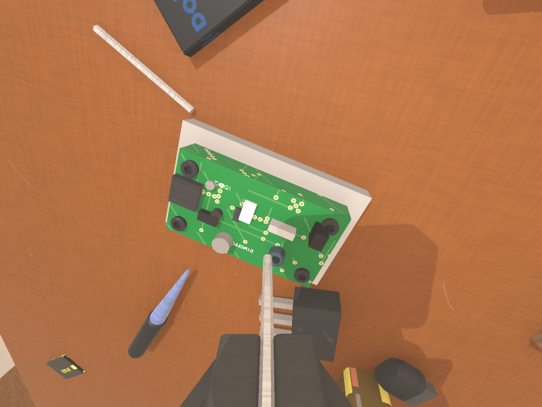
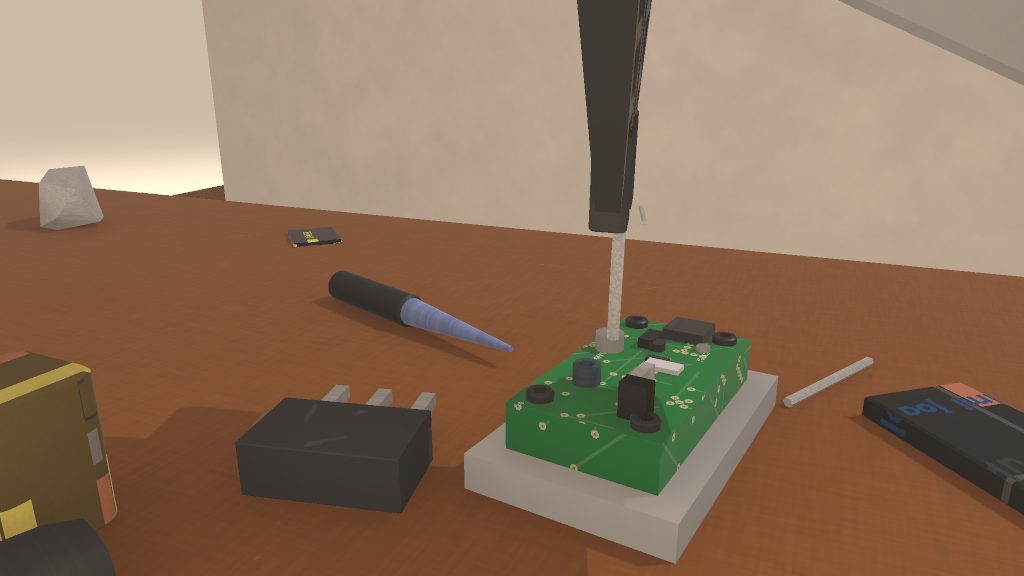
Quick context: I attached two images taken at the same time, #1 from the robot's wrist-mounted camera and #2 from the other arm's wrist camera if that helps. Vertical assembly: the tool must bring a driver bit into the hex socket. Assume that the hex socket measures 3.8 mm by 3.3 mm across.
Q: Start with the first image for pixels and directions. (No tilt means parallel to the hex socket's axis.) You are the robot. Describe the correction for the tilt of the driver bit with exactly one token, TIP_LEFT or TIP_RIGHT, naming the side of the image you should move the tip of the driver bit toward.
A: TIP_RIGHT

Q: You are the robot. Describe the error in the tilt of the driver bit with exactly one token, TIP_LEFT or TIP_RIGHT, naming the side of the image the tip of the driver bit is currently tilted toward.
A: TIP_LEFT

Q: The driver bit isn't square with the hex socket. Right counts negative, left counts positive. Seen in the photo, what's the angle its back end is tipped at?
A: -10°

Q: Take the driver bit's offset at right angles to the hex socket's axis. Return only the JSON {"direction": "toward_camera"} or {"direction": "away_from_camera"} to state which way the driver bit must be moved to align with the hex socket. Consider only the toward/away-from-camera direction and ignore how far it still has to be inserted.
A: {"direction": "away_from_camera"}

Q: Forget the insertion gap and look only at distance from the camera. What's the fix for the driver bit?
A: Move it away from the camera.

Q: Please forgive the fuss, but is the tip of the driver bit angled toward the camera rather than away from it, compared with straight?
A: No

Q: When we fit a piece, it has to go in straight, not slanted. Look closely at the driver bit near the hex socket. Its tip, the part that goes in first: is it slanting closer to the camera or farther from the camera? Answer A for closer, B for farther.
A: B

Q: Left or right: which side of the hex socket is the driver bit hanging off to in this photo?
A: left
